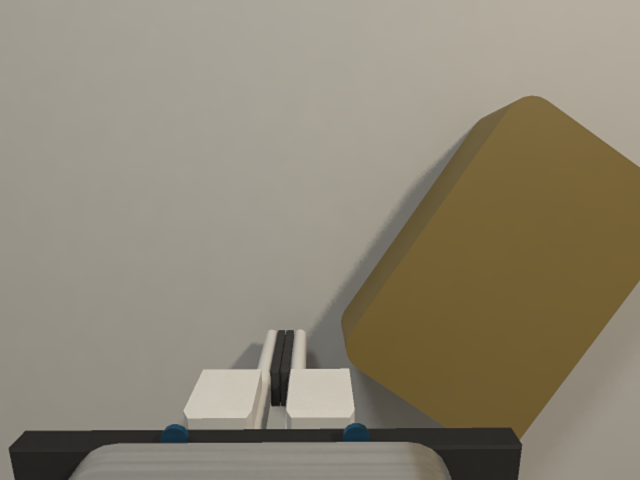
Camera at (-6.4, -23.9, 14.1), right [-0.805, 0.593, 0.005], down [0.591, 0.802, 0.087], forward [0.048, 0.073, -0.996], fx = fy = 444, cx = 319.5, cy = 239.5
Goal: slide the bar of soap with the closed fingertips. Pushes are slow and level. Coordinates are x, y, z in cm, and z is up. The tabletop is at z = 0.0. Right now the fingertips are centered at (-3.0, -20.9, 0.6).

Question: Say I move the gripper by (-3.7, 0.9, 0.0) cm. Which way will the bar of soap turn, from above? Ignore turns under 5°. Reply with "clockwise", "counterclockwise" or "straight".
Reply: straight

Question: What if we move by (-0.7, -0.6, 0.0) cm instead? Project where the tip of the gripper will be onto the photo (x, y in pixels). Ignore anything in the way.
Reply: (293, 318)
